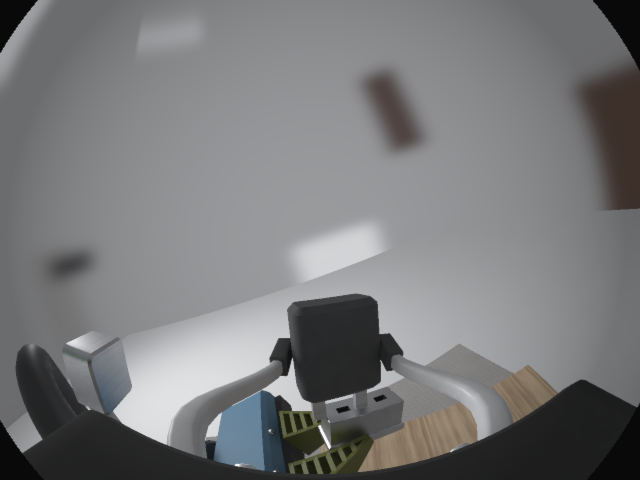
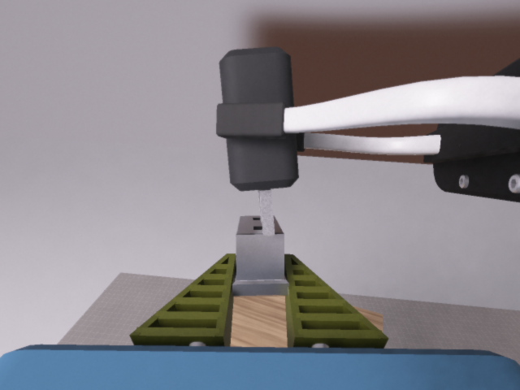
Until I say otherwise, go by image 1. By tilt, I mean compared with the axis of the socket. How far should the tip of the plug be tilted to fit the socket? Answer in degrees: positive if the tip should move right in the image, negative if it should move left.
-2°

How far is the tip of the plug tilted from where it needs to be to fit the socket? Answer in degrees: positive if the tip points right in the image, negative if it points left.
+2°

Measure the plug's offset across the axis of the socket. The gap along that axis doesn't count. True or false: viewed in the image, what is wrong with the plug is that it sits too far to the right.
False

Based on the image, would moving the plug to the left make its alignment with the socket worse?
Yes

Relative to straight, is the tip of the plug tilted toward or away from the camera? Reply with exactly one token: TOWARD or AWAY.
TOWARD

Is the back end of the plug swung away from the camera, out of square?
Yes

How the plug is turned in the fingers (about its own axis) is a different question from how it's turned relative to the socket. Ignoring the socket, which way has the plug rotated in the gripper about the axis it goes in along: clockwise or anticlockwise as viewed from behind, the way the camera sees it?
anticlockwise

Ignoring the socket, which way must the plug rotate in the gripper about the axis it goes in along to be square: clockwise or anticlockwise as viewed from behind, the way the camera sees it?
clockwise

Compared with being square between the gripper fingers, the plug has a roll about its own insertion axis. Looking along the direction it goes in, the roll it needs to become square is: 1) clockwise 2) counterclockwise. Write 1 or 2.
1

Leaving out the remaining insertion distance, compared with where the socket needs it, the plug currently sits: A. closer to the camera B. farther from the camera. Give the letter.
A

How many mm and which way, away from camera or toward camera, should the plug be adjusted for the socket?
8 mm away from the camera.
